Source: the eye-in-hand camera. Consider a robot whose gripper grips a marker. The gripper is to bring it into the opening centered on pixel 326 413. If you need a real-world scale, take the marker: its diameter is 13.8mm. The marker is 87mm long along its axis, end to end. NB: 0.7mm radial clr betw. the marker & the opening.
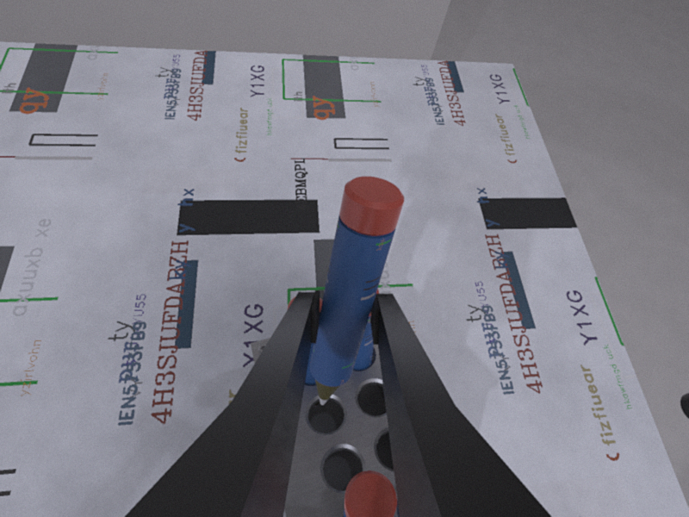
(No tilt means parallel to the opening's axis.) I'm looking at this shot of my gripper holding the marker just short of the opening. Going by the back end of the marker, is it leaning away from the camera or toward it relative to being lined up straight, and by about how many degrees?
Away from the camera, 7°

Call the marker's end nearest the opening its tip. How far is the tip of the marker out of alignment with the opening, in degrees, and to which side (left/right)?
10 degrees, left

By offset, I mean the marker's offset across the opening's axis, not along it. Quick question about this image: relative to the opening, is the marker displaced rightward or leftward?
It's displaced leftward.

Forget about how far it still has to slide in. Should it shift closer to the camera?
No
